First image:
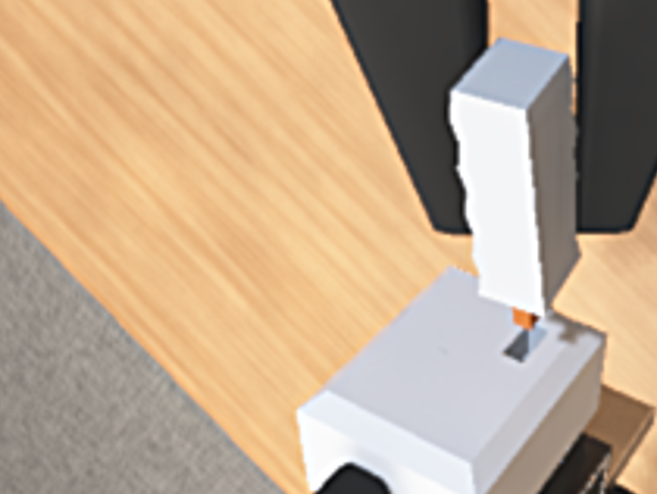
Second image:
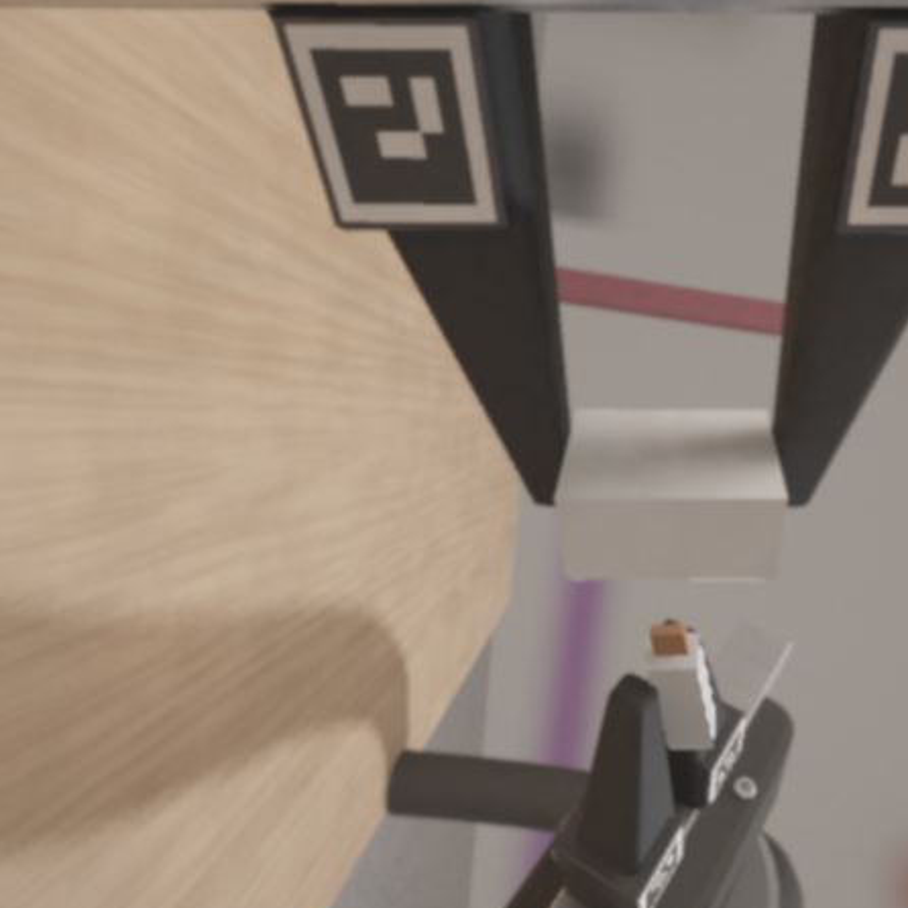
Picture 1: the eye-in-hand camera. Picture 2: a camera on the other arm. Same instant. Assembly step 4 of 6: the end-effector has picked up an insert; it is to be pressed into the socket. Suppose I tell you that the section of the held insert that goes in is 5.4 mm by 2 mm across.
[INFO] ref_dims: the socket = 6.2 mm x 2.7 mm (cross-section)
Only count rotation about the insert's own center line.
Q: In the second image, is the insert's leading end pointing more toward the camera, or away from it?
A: toward
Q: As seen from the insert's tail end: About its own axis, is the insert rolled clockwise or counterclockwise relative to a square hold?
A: clockwise
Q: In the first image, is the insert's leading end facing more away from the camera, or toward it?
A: away
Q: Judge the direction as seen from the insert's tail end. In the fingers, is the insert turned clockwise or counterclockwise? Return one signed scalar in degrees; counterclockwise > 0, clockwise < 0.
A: -27.0
